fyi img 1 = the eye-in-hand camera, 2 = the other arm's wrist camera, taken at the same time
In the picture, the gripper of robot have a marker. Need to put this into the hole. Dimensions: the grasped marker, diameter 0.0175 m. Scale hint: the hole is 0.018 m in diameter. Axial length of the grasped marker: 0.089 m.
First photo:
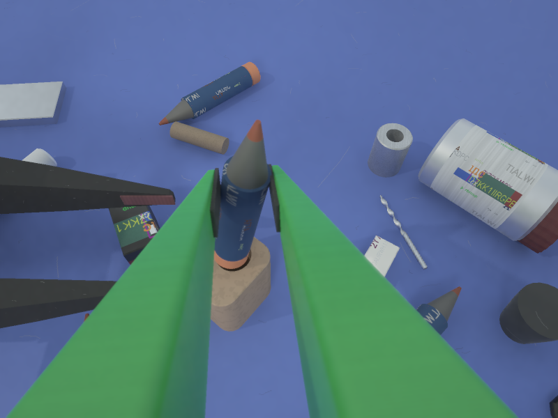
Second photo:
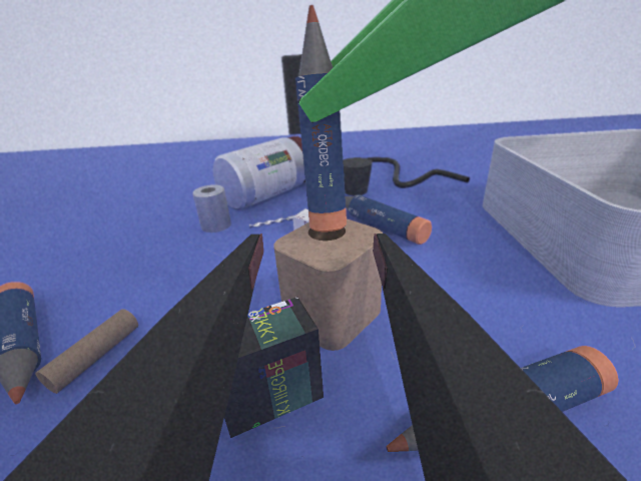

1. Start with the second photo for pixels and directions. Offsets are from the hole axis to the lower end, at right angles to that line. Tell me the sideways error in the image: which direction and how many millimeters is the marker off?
Right, 0.7 mm
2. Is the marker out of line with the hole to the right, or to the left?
right
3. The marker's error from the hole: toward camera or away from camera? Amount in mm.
Toward camera, 1.2 mm.
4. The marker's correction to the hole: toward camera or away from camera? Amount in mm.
Away from camera, 1.2 mm.
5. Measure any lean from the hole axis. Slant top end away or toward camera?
toward
